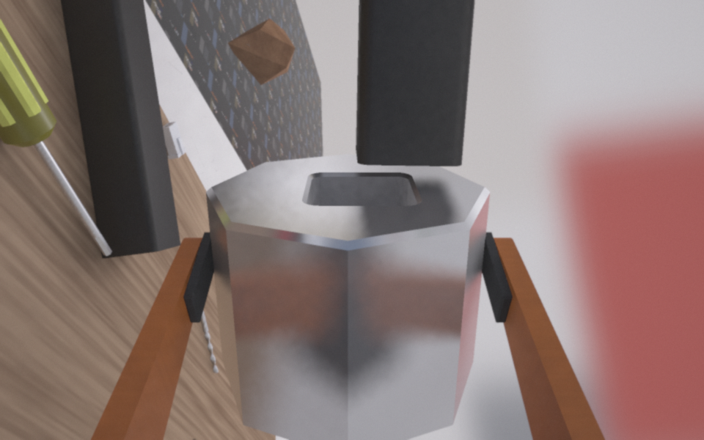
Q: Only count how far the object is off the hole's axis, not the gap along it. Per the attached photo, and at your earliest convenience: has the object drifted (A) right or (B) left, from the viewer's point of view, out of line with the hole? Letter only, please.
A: A
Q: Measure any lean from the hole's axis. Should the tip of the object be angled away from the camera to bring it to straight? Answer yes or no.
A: yes
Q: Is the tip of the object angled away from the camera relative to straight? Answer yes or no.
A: no
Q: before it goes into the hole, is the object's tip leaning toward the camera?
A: yes
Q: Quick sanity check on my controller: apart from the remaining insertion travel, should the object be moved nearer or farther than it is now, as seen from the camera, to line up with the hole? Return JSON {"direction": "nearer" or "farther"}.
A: {"direction": "nearer"}
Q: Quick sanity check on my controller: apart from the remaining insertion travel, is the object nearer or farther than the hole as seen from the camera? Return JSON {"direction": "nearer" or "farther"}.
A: {"direction": "farther"}
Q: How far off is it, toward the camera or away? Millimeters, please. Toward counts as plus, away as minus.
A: -10.3 mm
